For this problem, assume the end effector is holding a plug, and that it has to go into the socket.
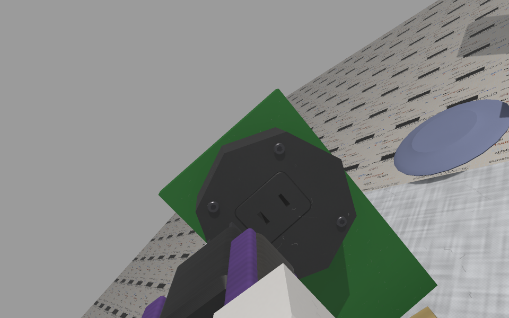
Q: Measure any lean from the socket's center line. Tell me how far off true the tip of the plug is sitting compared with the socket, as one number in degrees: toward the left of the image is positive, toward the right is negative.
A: -9°
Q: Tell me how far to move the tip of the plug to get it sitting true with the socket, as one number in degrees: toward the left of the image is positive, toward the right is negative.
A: 9°
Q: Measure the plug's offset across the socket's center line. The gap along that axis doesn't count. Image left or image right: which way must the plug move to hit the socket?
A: Image right
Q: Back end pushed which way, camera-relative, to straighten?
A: Toward the camera.
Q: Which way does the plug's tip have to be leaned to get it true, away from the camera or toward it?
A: Away
